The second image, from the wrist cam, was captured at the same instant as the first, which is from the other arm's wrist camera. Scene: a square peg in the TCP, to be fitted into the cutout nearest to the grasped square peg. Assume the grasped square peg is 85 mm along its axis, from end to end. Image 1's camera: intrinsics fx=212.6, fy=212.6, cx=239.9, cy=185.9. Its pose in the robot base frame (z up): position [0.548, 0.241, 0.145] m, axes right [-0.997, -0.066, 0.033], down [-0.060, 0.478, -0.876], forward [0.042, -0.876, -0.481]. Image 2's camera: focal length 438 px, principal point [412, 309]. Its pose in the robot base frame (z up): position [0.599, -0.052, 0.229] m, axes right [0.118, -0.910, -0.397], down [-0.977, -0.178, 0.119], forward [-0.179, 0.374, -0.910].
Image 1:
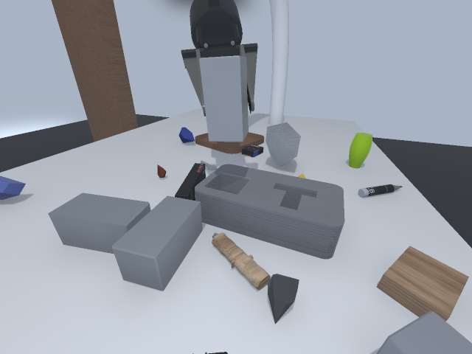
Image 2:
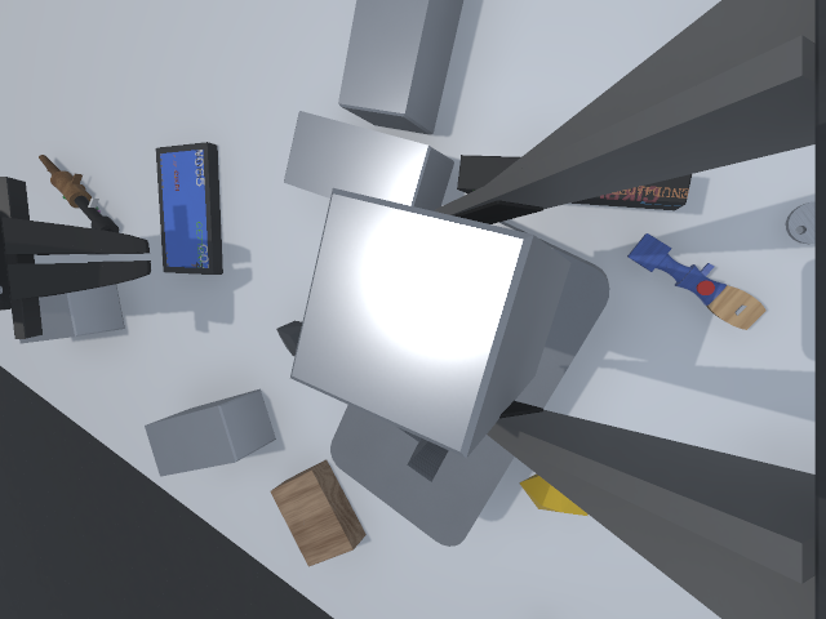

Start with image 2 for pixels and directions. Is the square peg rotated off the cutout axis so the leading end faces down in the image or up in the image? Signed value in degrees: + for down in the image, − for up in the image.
+4

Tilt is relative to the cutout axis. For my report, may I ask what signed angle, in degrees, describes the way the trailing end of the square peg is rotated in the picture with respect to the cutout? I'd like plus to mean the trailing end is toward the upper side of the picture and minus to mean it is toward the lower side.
+4°

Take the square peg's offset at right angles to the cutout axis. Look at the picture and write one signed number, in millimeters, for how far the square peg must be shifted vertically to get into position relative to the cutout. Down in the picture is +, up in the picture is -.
-2.3 mm

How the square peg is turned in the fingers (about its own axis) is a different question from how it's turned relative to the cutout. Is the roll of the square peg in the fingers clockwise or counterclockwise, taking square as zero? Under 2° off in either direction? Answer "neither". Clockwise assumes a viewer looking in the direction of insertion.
clockwise

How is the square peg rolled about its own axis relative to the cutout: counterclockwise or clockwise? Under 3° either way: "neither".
counterclockwise
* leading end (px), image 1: [229, 136]
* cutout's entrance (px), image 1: [227, 182]
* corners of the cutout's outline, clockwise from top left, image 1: [203, 186], [220, 172], [250, 178], [237, 194]
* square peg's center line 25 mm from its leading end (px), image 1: [228, 116]
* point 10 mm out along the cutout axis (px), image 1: [228, 175]
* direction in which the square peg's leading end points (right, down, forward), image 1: [0.04, 0.87, 0.49]
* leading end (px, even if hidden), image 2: [497, 303]
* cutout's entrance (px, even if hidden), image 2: [478, 285]
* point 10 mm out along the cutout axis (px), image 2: [472, 287]
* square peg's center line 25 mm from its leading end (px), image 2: [478, 305]
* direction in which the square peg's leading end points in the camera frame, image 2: [0.40, -0.04, 0.91]
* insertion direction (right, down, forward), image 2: [0.40, -0.12, 0.91]
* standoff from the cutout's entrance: 52.6 mm
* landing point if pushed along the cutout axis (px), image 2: [521, 291]
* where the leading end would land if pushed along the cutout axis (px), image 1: [229, 174]

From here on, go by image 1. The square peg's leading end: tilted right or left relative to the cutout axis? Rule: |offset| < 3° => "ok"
right

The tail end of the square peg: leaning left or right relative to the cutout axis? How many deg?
4° left
